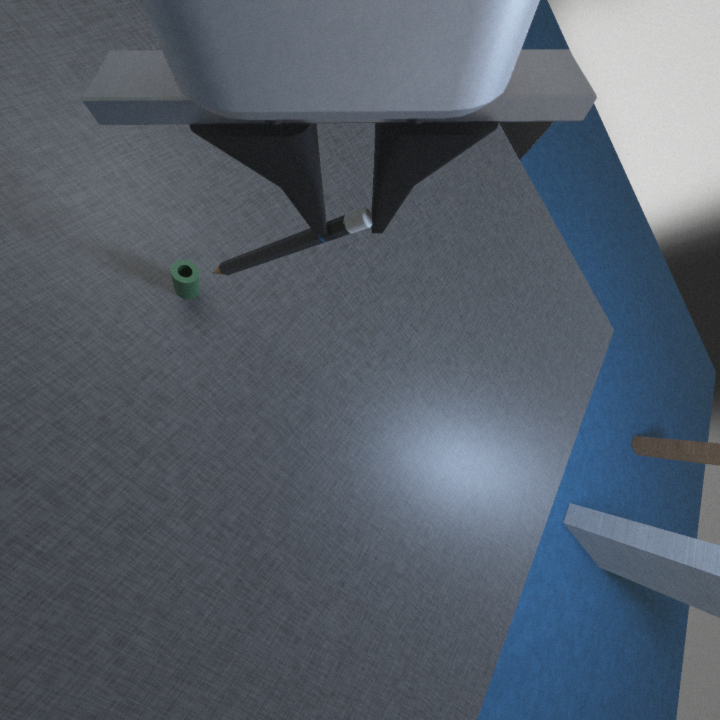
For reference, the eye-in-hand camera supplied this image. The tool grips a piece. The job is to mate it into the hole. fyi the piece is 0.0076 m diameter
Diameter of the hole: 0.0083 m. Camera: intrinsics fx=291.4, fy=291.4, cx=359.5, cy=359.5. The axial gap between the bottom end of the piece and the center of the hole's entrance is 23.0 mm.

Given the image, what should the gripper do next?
Tilt the piece's upper end 29° left and 3° away from the camera, pivoting on its bottom. Shift the piece 15 mm left and 8 mm away from the camera. Then guide it straight in.
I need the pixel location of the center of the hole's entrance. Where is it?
(185, 271)
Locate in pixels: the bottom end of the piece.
(212, 273)
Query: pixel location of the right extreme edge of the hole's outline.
(192, 272)
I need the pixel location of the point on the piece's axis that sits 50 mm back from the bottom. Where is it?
(271, 251)
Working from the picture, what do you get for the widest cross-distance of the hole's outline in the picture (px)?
15 px
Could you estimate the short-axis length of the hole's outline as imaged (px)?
12 px
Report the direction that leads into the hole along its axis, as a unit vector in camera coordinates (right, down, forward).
[-0.48, 0.11, 0.87]
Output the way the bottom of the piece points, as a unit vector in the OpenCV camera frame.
[-0.85, 0.06, 0.52]
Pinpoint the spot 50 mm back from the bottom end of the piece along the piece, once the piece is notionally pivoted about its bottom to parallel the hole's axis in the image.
(217, 230)
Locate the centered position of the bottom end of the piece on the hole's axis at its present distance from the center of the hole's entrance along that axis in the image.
(183, 255)
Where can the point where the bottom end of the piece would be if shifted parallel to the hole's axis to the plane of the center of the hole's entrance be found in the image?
(211, 286)
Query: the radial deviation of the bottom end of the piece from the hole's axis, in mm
17 mm
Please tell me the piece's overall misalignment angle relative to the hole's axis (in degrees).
29°
